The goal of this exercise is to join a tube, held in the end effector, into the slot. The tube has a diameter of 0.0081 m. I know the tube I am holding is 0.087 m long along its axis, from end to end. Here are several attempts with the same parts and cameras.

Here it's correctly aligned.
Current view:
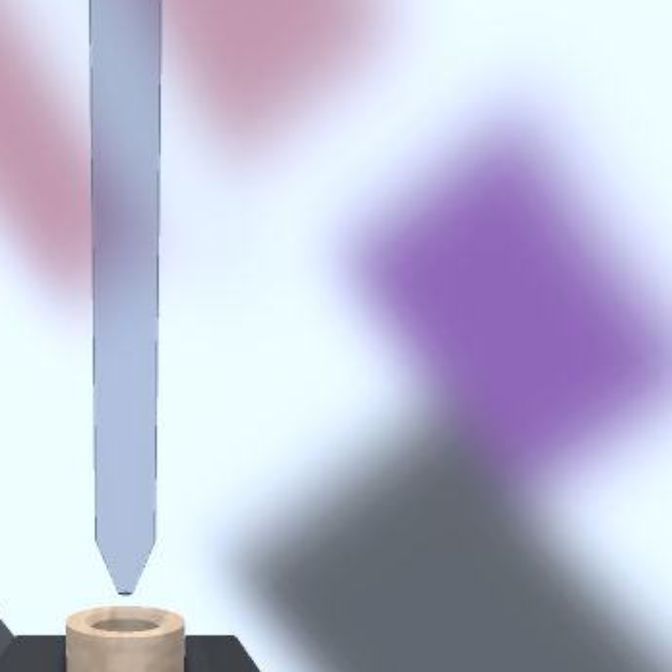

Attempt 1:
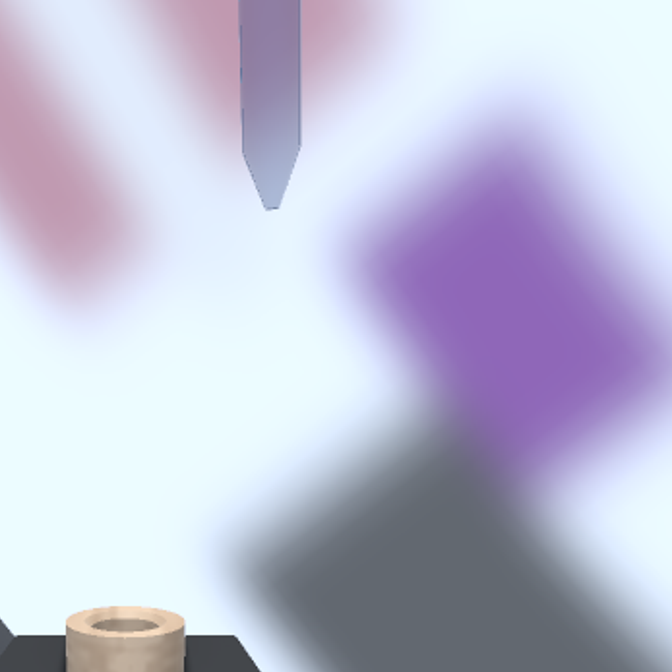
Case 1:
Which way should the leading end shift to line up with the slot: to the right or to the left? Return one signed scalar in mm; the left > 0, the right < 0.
19.1
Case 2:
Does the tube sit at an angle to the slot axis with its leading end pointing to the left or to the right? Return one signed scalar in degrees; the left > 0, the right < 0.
-4
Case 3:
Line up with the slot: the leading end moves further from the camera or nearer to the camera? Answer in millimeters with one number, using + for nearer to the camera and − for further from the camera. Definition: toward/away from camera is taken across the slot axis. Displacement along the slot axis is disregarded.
24.9
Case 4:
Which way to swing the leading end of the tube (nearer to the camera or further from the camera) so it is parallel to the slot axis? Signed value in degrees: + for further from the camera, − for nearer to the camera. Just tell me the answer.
-3
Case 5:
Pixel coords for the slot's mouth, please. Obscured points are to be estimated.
(125, 620)

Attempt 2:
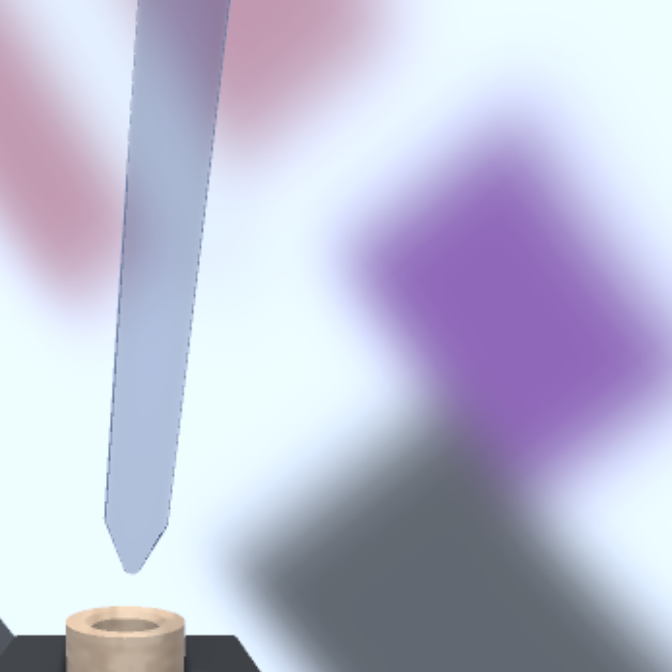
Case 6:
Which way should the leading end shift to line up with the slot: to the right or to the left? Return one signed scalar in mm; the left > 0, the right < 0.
0.8
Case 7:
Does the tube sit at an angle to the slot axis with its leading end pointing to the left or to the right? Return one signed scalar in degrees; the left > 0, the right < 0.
4
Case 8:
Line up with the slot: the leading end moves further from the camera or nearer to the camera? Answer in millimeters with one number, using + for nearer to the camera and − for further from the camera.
-3.7
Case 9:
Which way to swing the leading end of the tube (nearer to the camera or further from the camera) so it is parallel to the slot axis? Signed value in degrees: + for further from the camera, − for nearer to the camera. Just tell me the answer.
-20
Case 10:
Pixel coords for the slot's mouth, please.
(125, 620)

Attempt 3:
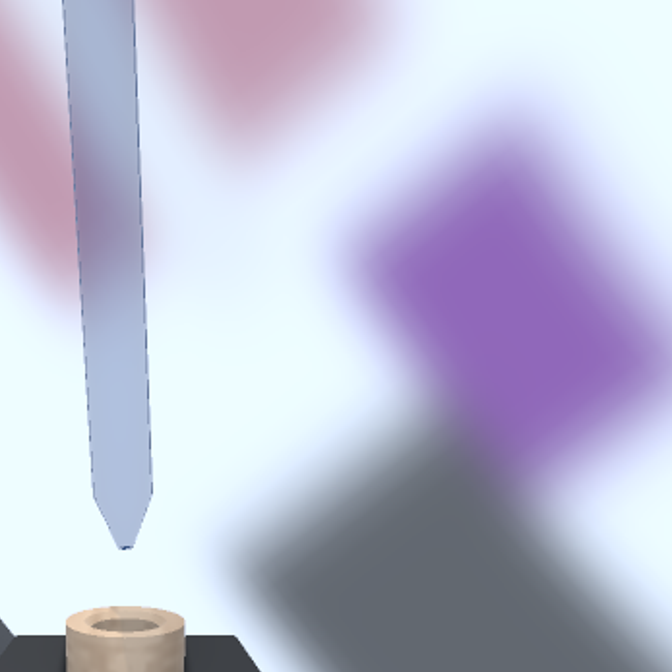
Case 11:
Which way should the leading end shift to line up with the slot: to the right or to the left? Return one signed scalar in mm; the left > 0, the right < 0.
0.0
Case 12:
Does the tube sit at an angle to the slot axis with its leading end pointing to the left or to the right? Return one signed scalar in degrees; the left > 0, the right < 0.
-3
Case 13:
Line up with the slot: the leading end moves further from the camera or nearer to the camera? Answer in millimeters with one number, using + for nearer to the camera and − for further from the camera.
2.9
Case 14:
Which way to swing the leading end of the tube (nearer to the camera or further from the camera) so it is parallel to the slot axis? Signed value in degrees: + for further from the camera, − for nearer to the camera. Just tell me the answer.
-1
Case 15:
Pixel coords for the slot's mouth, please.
(125, 620)

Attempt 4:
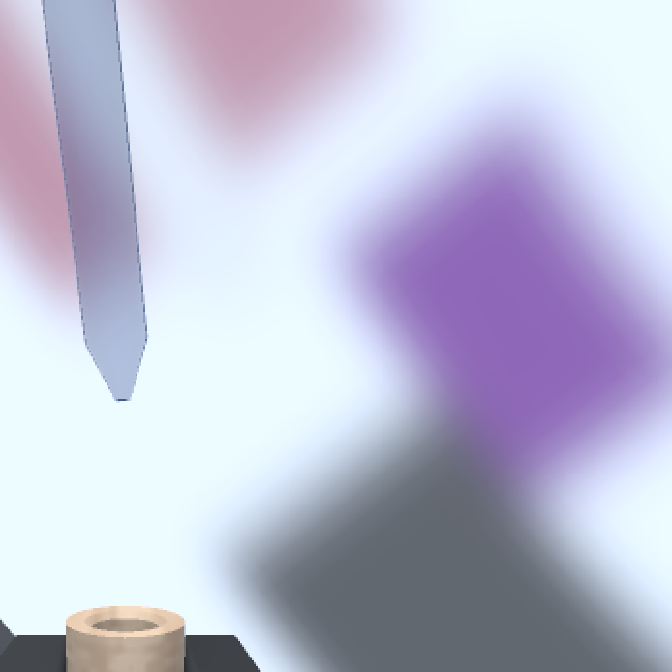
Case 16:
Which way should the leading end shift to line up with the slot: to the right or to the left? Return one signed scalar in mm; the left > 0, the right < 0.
-0.3
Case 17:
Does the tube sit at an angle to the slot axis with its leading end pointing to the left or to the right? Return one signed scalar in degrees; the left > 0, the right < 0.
-7
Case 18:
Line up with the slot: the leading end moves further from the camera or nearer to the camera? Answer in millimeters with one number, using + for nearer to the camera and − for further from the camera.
4.1
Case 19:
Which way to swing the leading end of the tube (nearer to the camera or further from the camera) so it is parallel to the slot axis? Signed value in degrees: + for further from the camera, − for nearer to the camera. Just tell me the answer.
-7
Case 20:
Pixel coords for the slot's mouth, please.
(125, 620)

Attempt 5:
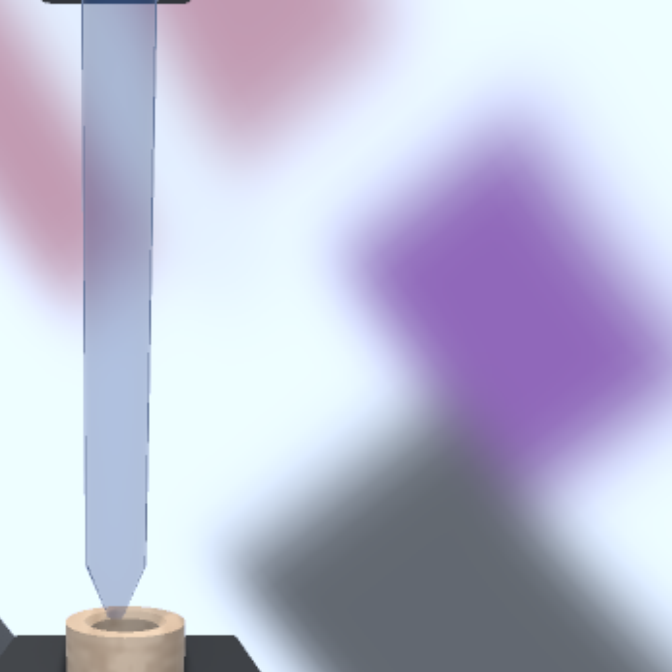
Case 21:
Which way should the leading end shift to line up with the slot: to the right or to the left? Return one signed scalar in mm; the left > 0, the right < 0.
-1.4
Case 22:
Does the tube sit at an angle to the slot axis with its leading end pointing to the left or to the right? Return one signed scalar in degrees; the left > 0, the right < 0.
1
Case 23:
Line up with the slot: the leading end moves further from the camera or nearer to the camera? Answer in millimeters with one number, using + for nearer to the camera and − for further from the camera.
-1.8
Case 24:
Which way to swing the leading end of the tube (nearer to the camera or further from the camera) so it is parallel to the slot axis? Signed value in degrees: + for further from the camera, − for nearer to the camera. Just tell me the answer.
-2
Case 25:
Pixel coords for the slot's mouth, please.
(125, 620)

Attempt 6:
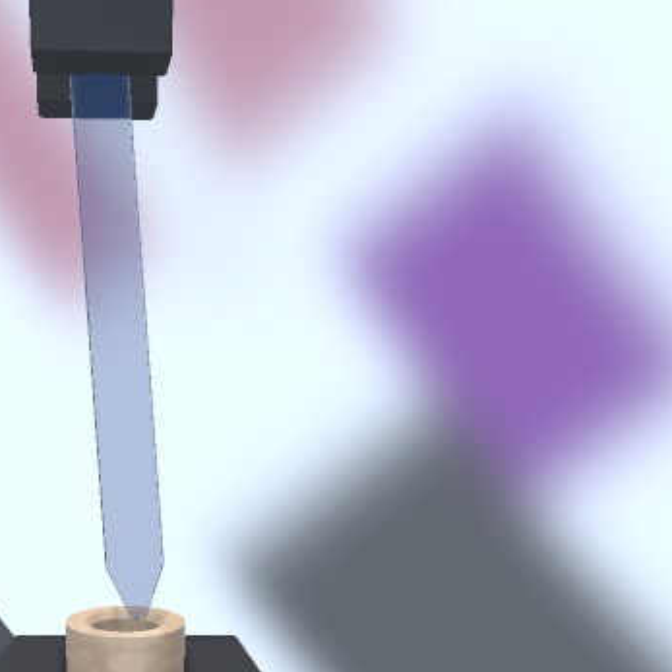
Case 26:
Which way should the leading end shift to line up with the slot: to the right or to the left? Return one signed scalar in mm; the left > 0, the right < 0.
1.8
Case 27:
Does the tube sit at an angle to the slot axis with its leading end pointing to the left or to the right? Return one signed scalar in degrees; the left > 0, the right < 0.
-4
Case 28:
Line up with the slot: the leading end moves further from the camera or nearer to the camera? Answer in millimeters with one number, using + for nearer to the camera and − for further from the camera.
-0.3
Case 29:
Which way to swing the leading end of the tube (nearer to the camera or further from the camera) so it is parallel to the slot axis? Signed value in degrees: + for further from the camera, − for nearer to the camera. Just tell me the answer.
18
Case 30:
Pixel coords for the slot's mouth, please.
(125, 620)

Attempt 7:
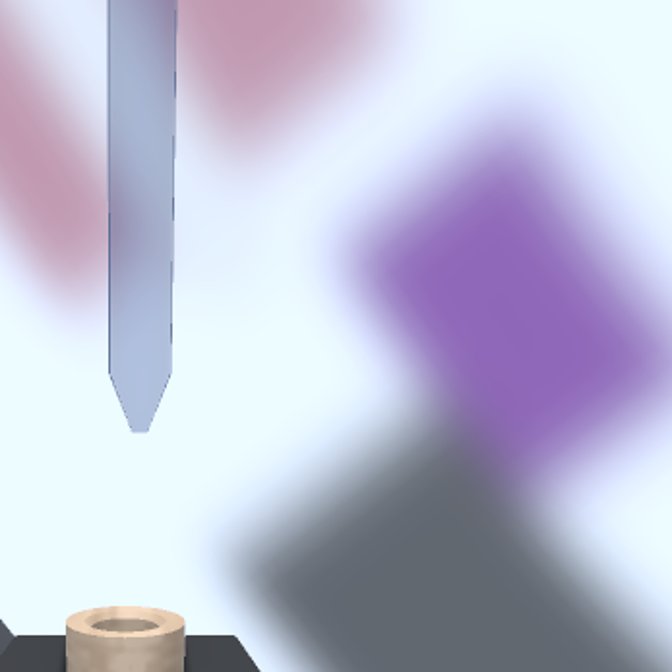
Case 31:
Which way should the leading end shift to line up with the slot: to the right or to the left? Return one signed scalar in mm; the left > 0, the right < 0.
1.8
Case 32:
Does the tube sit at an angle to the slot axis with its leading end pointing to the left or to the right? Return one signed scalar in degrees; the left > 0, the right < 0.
0
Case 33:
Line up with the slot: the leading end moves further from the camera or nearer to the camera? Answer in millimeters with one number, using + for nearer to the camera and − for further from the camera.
2.2
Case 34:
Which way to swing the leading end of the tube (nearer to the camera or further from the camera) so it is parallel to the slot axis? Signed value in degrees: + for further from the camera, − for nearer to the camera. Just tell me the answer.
3
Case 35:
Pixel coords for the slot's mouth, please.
(125, 620)
